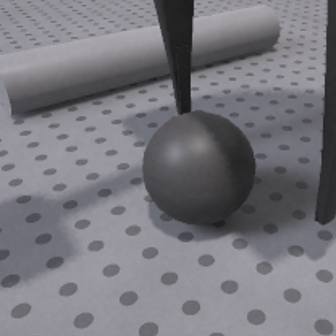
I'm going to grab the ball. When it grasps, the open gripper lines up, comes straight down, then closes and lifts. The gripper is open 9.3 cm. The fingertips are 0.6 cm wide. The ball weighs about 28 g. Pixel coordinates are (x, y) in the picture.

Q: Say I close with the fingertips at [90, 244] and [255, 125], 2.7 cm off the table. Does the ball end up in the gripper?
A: Yes
